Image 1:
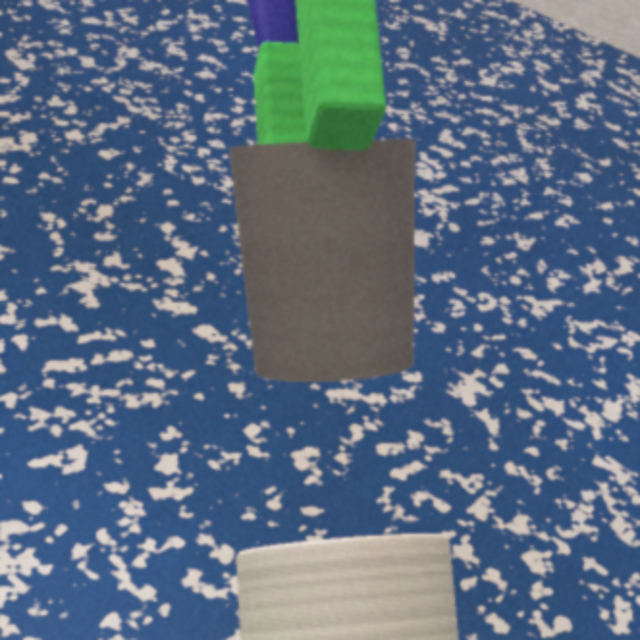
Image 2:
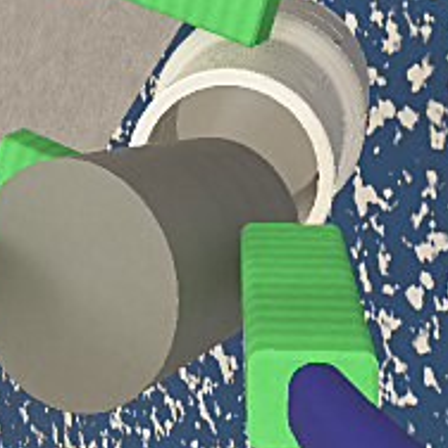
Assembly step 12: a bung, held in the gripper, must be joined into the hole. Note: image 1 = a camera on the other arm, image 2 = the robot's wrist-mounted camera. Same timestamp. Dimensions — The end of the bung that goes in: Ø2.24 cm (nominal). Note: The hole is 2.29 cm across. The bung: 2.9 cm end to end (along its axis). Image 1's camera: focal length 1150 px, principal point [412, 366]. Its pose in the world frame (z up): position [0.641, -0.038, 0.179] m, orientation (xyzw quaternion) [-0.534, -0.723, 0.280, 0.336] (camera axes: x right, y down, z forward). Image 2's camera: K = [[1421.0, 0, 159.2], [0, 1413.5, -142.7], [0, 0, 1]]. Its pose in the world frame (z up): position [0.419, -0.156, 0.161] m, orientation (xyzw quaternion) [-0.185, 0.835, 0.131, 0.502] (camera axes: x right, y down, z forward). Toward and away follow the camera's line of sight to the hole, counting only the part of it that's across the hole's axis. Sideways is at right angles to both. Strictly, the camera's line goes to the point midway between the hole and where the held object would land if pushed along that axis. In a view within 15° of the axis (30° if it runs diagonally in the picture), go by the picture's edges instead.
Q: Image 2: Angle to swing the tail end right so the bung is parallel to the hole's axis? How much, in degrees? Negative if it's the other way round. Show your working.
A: Leading end at [216, 230]
20 mm back along its center line: [120, 265]
If it were straight, that would be at [190, 286]
The difference has a component of 72.0 px left
At about 10.2 px/mm, that's 72.0 / 10.2 = 7.1 mm
Its tail end leans asin(7.1 / 20) = 21° that way, so its leading end points right
Final answer: +21

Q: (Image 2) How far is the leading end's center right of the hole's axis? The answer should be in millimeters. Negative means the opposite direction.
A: +1.6

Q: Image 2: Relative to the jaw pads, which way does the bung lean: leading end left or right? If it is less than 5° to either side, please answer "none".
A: Right

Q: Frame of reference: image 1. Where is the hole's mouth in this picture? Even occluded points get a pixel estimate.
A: [343, 544]

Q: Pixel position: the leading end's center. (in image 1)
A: [334, 367]

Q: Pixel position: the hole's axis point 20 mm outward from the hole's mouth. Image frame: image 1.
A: [331, 390]

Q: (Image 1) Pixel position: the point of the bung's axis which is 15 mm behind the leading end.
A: [328, 253]

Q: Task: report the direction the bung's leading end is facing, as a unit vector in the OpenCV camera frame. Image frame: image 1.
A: [0.04, 0.99, 0.17]

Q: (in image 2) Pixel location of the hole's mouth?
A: [229, 173]

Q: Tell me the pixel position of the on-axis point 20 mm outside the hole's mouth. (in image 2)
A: [208, 214]

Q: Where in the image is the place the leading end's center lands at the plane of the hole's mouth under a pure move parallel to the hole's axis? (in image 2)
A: [239, 180]

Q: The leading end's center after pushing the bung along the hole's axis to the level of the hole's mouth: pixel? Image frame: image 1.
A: [347, 545]
